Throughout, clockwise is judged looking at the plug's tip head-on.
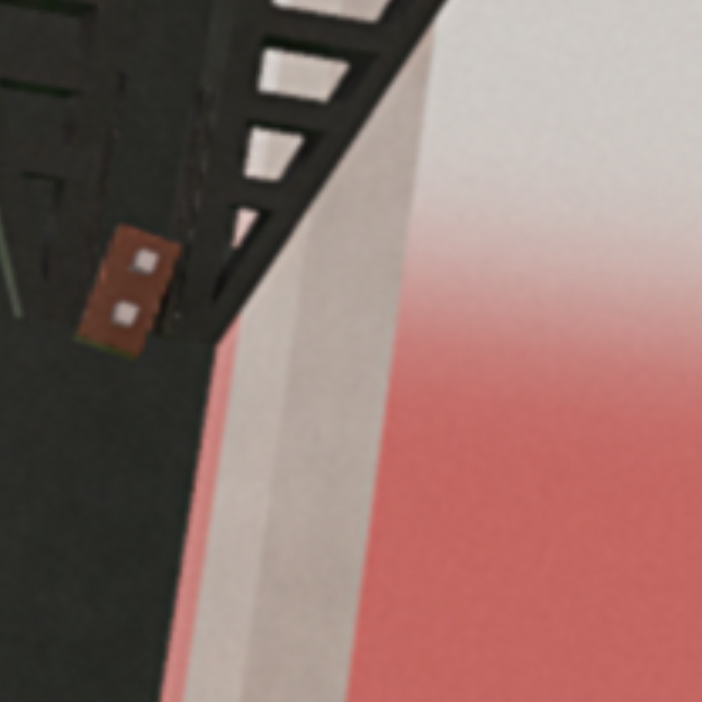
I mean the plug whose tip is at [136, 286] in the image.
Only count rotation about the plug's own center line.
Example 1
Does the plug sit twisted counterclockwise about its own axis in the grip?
no
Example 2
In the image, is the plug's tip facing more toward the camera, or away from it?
toward
